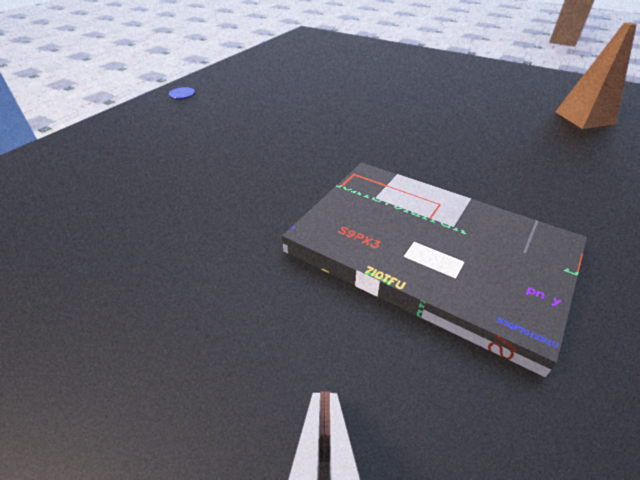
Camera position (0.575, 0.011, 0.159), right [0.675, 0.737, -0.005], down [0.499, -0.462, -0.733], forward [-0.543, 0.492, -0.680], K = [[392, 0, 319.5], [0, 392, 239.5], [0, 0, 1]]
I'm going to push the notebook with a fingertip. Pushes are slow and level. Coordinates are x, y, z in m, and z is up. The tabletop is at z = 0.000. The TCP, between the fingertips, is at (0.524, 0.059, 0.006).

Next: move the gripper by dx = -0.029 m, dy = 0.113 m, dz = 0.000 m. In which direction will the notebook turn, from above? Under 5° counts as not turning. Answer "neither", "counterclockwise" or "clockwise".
neither
